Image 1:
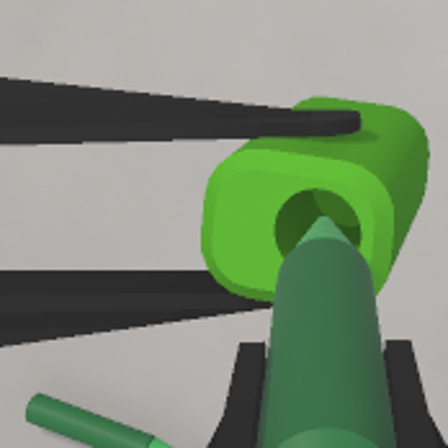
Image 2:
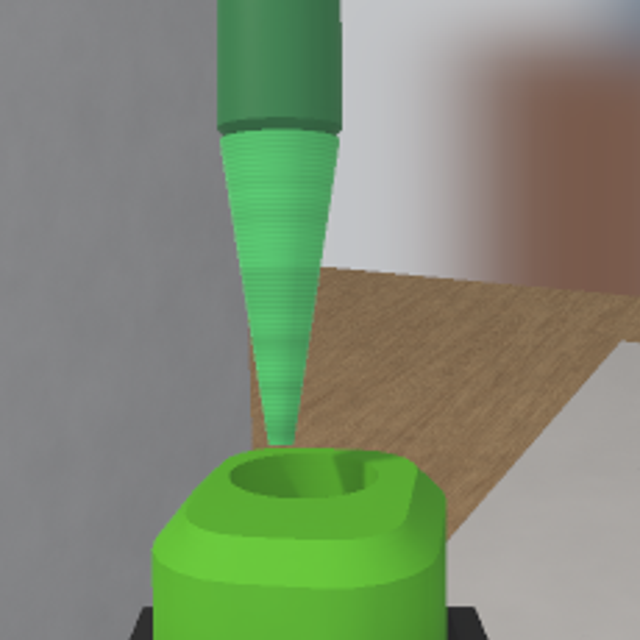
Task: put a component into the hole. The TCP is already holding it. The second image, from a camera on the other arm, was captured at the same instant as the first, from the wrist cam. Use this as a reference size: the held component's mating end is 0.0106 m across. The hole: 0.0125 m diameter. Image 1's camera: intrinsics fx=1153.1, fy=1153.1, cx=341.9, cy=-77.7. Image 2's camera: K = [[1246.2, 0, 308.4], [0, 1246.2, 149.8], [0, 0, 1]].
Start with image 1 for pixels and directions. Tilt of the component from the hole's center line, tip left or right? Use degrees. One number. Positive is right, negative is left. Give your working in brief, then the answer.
Tip at (324, 223)
50 mm back along its center line: (325, 362)
If it were straight, that would be at (220, 365)
The difference has a component of 102.7 px right
At about 10.26 px/mm, that's 102.7 / 10.26 = 10.0 mm
Its back end leans asin(10.0 / 50) = 12° that way, so its tip points left
=> -12

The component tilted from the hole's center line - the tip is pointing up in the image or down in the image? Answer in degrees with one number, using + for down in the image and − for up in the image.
+1

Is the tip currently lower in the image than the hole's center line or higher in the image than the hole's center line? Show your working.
Tip at (324, 223), hole at (317, 232)
Gap along the axis ≈ 2.1 mm
Pushed straight in, it lands at (327, 219)
Its miss has a component of 14.1 px up in the image
Scale that way ≈ 7.11 px/mm
Offset = 14.1 / 7.11 = 2.0 mm
=> Higher

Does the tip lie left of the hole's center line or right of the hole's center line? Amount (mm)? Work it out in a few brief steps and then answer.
Tip at (324, 223), hole at (317, 232)
Gap along the axis ≈ 2.1 mm
Pushed straight in, it lands at (327, 219)
Its miss has a component of 9.6 px right
Scale that way ≈ 7.01 px/mm
Offset = 9.6 / 7.01 = 1.4 mm
=> 1.4 mm right

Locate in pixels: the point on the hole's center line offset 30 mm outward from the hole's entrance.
(264, 305)

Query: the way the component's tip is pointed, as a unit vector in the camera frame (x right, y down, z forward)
[-0.02, 0.00, 1.00]

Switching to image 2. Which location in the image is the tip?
(281, 444)

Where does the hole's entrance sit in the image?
(303, 474)

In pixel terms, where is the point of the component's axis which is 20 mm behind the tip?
(280, 208)

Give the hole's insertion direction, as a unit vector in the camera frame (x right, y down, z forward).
[0.01, 1.00, 0.04]

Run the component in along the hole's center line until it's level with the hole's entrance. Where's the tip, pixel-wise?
(281, 469)
